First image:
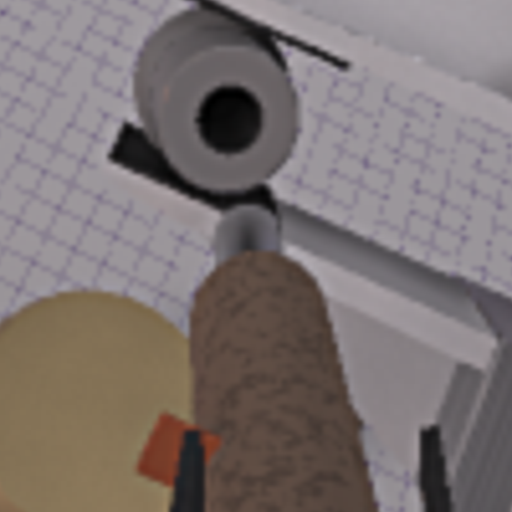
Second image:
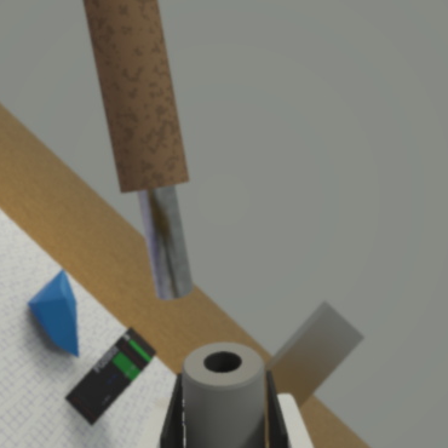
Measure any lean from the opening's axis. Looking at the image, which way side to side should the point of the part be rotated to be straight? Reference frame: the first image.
Left
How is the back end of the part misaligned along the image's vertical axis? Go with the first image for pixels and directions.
Tilted down
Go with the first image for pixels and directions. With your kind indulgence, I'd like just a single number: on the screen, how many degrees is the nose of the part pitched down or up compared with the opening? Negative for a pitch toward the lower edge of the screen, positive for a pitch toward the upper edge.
+7°
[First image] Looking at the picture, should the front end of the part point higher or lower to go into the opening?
lower
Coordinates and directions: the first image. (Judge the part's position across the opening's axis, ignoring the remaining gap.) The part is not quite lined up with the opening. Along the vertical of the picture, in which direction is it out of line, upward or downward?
Downward
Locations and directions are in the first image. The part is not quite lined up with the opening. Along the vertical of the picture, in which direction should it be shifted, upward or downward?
Upward
